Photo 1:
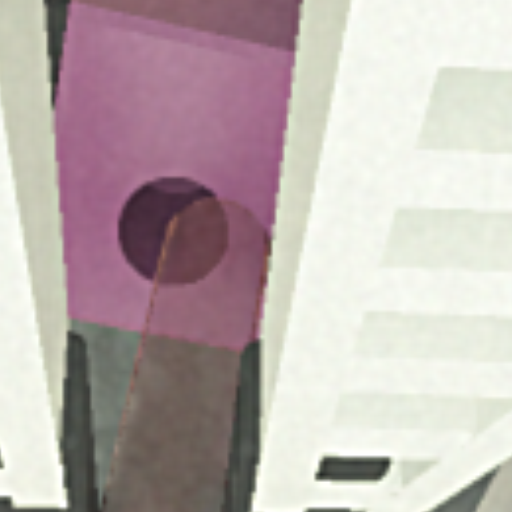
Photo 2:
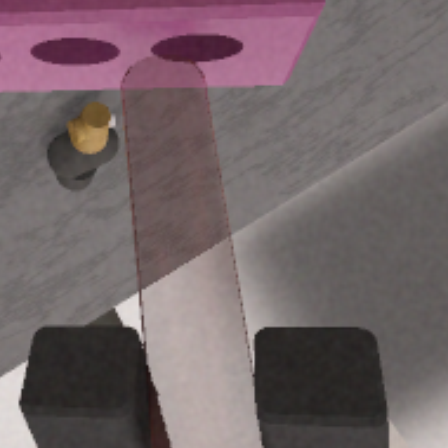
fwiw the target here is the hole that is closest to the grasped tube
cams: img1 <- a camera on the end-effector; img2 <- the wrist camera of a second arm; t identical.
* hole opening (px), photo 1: x=173, y=232
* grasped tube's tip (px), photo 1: x=219, y=238
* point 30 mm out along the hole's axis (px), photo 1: x=166, y=378
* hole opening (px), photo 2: x=196, y=48
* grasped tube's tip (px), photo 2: x=161, y=76
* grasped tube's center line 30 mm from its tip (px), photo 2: x=198, y=365
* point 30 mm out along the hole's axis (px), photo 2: x=213, y=350
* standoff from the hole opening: 2.7 mm
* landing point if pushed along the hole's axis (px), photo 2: x=161, y=53
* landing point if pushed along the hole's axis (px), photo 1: x=219, y=228
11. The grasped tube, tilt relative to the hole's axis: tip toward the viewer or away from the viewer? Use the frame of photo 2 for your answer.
away
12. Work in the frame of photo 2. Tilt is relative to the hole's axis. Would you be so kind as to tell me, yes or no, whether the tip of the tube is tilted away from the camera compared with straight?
Yes
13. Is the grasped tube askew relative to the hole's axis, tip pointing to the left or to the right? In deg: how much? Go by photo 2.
left, 5 degrees
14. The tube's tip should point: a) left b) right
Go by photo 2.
b
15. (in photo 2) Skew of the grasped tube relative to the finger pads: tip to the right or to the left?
left
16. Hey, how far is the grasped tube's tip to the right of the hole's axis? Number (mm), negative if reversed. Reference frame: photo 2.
-3.9
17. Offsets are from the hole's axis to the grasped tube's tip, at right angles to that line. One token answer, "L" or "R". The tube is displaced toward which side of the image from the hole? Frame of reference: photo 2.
L
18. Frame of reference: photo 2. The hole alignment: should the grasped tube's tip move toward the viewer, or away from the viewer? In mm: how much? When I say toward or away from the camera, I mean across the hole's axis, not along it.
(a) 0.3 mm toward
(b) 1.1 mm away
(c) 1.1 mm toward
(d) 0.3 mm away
c
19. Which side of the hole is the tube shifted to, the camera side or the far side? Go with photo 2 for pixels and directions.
The far side, 1.1 mm.
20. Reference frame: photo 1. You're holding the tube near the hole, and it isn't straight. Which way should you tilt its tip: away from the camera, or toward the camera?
away
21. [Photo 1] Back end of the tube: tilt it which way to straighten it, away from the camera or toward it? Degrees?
Toward the camera, 18°
